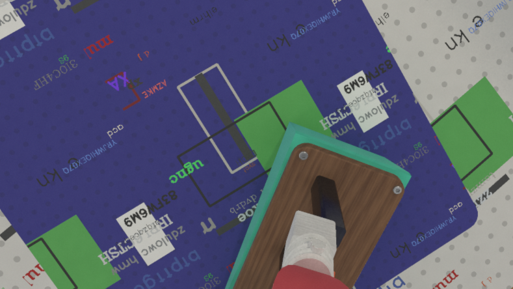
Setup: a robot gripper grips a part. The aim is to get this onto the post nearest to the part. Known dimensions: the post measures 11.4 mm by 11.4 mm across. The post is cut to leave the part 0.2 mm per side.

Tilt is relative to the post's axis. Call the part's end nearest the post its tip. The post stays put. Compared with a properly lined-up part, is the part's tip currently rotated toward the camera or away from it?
The tip is rotated 3° away from the camera.
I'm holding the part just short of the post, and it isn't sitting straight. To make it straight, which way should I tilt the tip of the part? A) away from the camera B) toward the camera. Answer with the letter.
B
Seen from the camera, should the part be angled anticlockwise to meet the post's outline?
No
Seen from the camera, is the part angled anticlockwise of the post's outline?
Yes
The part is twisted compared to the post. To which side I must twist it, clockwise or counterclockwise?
Clockwise
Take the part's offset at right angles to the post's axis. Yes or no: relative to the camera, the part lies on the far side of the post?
No
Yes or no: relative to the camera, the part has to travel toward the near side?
No
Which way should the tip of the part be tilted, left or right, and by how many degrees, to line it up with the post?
Left, 5 degrees
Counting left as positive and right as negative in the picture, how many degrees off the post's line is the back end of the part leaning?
5°
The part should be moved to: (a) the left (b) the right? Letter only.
b
